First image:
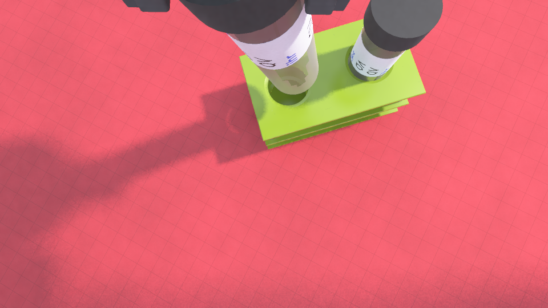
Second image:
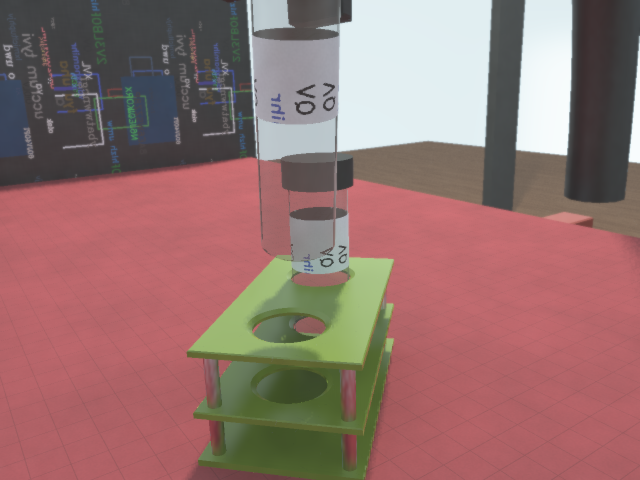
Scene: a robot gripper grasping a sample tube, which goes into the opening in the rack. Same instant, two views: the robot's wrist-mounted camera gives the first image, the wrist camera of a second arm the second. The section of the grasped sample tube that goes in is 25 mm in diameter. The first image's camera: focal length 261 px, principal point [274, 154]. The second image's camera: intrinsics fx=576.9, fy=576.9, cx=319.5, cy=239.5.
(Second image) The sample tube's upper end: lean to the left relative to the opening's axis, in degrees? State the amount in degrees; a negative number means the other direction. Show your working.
Tip at [298, 245]
50 mm back along its center line: [296, 98]
If it were straight, that would be at [291, 93]
The difference has a component of 4.3 px to the right
At about 3.24 px/mm, that's 4.3 / 3.24 = 1.3 mm
Its upper end leans asin(1.3 / 50) = 1° that way, so its tip points to the left
So: -1
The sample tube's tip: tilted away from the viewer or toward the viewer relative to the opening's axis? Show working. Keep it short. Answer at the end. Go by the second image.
If it were straight, the sample tube would be seen about 74° from end-on
It's seen about 62° from end-on
Its upper end leans 74 - 62 = 12° toward the viewer, so its tip points away from the viewer
So: away
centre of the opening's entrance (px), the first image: [288, 84]
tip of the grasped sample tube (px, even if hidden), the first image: [294, 70]
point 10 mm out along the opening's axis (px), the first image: [288, 78]
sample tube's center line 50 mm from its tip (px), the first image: [273, 27]
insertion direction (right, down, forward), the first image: [0.05, 0.11, 0.99]
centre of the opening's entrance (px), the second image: [289, 324]
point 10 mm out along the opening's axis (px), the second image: [287, 297]
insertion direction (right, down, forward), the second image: [0.03, 0.96, 0.28]
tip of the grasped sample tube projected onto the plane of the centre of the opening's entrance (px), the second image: [301, 322]
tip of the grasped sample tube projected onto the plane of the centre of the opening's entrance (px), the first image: [293, 89]
